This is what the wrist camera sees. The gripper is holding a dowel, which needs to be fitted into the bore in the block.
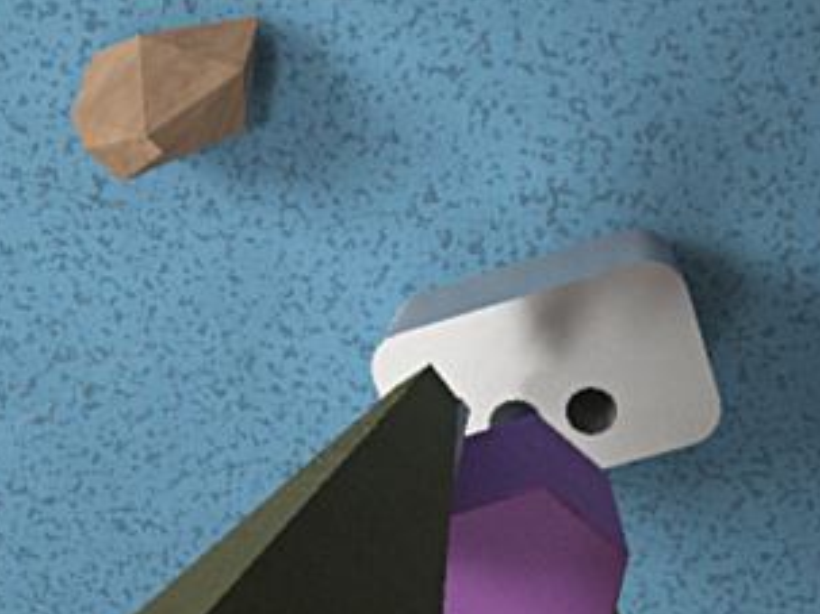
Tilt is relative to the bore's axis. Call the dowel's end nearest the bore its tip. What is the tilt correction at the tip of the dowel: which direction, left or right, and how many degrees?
Right, 3.2°
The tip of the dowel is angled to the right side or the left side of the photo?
It is angled to the left side.
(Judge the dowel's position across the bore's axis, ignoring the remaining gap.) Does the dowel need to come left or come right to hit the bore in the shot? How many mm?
Right, 12.4 mm
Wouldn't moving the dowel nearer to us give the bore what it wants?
No
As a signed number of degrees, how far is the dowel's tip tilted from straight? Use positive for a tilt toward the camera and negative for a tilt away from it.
-6.2°
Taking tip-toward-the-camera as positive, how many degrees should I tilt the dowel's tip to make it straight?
6.2 degrees
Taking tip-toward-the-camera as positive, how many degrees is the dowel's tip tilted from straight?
-6.2 degrees
